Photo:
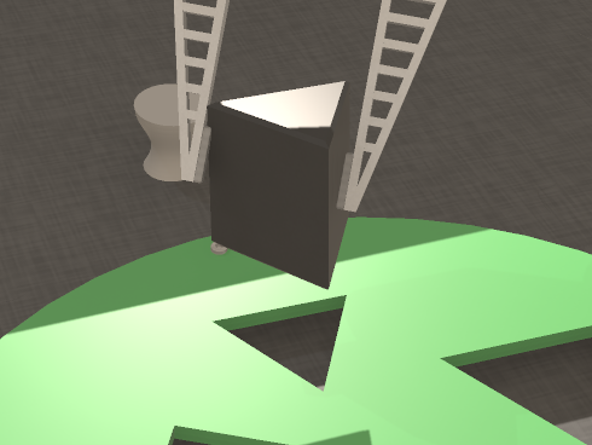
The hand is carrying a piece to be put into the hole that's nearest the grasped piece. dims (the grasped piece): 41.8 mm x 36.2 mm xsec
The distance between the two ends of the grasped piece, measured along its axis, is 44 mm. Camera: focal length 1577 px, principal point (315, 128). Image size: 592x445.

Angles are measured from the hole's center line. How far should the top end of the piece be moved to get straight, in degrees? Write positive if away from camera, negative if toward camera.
-8°
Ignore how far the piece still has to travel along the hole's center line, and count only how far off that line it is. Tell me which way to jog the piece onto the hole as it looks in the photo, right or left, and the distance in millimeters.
Right, 1.0 millimeters
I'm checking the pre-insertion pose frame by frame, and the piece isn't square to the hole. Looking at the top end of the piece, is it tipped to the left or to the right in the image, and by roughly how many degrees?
To the left, about 4°
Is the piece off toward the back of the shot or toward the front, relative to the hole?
Toward the front
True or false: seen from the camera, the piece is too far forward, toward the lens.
True
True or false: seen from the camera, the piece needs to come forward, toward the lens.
False
